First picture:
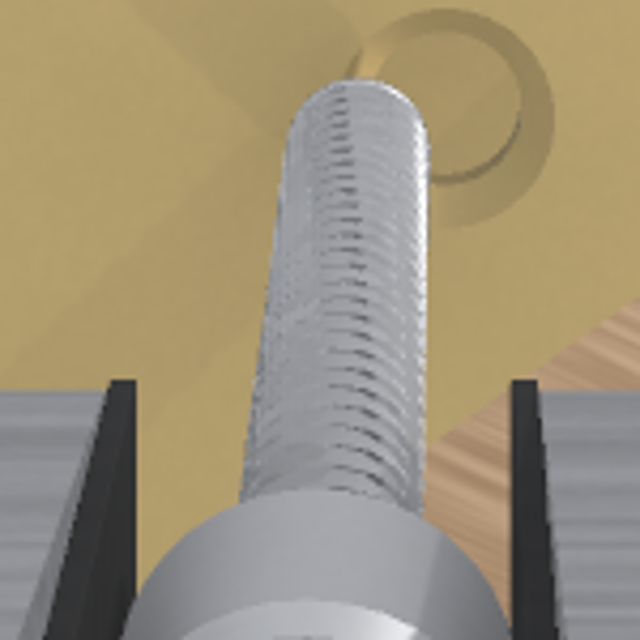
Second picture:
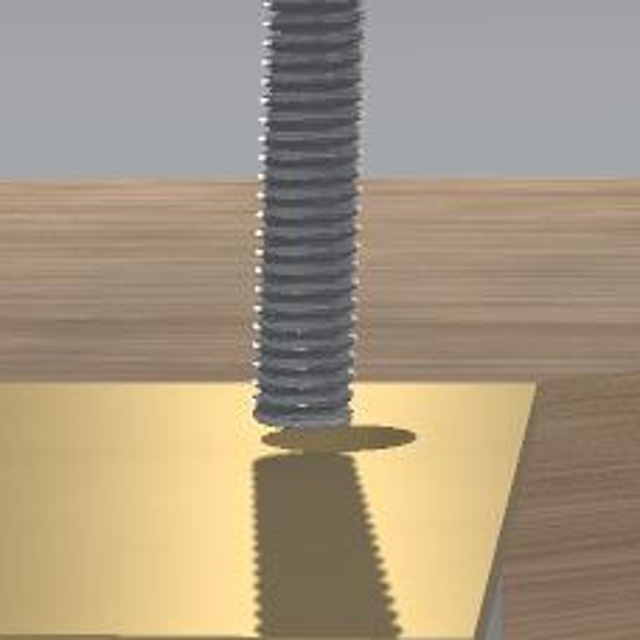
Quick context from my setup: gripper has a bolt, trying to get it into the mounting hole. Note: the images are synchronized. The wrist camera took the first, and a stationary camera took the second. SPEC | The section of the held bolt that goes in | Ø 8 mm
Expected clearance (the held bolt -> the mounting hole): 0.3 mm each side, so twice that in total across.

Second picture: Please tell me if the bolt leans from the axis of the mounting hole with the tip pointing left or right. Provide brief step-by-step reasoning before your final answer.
Tip at (302, 419)
30 mm back along its center line: (315, 23)
If it were straight, that would be at (294, 21)
The difference has a component of 21.1 px right
At about 13.5 px/mm, that's 21.1 / 13.5 = 1.6 mm
Its tail end leans asin(1.6 / 30) = 3° that way, so its tip points left
So: Left
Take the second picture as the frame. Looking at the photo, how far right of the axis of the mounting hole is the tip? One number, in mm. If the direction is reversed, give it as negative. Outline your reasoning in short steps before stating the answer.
Tip at (302, 419), mounting hole at (338, 437)
Gap along the axis ≈ 2.2 mm
Pushed straight in, it lands at (302, 447)
Its miss has a component of 36.1 px left
Scale that way ≈ 12.97 px/mm
Offset = 36.1 / 12.97 = 2.8 mm
So: -2.8
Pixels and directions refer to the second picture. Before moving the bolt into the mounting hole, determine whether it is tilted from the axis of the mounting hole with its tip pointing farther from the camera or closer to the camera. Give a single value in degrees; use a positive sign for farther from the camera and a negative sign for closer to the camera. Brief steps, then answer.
If it were straight, the bolt would be seen about 80° from end-on
It's seen about 77° from end-on
Its tail end leans 80 - 77 = 3° closer to the camera, so its tip points farther from the camera
So: 3
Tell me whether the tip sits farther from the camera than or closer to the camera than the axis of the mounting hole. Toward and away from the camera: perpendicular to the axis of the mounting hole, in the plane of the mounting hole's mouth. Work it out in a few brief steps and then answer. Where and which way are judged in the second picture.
The second picture: tip at (302, 419), mounting hole at (338, 437)
The first picture: tip at (358, 143), mounting hole at (445, 118)
Let g be the gap along the axis, d the offset away from the second picture's camera, and s the offset to the right in the second picture
s ≈ -2.8 mm
In the second picture it looks 1.4 mm out along the axis: 0.98 g + 0.17 d = 1.4
In the first picture it looks -4.7 mm across the axis (right is positive): 0.75 d + 0.66 s = -4.7
Solving: g = 2.1 mm, d = -3.8 mm
So: Closer
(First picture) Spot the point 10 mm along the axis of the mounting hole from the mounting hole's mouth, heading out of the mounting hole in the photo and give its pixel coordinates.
(445, 194)
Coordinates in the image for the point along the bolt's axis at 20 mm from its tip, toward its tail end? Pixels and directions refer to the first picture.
(342, 347)
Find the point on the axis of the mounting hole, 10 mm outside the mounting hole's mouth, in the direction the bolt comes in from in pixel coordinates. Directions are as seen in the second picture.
(336, 310)
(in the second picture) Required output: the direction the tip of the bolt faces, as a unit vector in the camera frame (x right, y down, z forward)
[-0.03, 0.97, 0.24]
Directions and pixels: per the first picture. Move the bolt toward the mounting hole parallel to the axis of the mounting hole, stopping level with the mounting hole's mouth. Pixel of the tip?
(359, 128)
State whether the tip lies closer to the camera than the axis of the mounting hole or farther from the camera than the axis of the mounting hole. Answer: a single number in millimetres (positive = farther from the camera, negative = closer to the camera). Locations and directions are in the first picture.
0.7
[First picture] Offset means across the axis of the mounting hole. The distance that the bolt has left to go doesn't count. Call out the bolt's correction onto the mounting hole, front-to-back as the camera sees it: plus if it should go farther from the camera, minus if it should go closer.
-0.7 mm
